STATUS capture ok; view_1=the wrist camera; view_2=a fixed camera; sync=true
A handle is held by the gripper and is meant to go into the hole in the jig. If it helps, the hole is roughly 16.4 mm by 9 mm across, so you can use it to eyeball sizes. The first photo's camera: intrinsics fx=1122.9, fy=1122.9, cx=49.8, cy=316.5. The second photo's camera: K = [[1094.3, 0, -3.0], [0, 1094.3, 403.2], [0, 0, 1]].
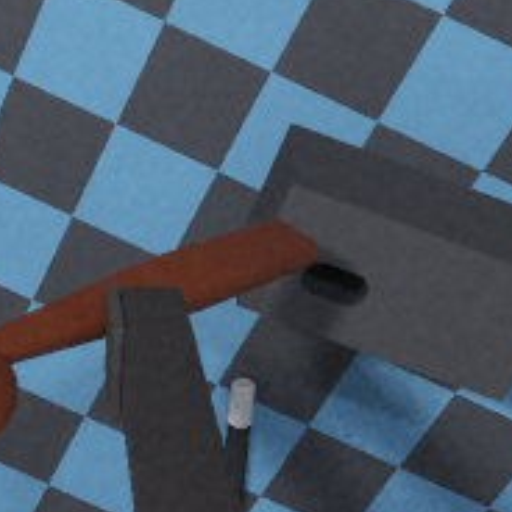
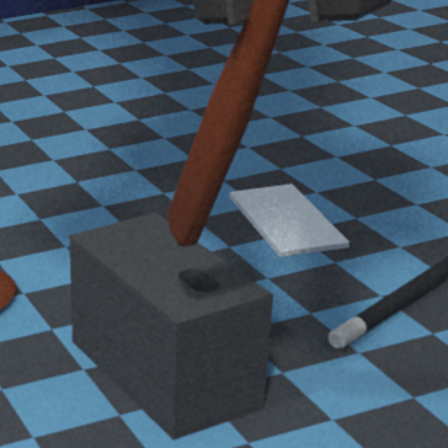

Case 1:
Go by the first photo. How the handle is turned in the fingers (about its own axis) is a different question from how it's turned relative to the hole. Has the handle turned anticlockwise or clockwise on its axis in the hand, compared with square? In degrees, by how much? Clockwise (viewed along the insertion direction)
26° clockwise
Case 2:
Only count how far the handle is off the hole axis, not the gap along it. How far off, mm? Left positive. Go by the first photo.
7.2 mm
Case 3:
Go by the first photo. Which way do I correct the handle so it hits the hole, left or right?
right
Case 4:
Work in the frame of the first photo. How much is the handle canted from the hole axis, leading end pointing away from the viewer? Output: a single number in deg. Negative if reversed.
17
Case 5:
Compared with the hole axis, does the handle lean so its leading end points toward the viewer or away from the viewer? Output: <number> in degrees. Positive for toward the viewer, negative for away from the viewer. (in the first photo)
-17
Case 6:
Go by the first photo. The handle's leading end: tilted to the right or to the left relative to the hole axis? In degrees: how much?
24° right
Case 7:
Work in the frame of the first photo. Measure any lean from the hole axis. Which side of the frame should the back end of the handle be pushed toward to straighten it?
Right
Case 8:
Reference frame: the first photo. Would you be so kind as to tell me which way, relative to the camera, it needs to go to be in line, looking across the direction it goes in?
Away from the camera
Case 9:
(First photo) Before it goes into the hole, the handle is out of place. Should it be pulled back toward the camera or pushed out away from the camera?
Pushed out
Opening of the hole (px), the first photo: [334, 284]
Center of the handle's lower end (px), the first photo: [298, 239]
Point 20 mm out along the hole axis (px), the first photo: [338, 324]
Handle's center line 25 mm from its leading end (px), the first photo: [244, 259]
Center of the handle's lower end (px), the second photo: [179, 235]
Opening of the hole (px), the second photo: [198, 280]
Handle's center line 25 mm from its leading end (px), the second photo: [201, 179]
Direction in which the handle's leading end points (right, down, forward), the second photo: [-0.09, 0.46, 0.88]
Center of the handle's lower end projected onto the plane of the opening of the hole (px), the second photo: [176, 321]
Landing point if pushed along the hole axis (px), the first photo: [296, 188]
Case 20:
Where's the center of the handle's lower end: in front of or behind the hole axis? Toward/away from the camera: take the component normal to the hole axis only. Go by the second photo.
In front
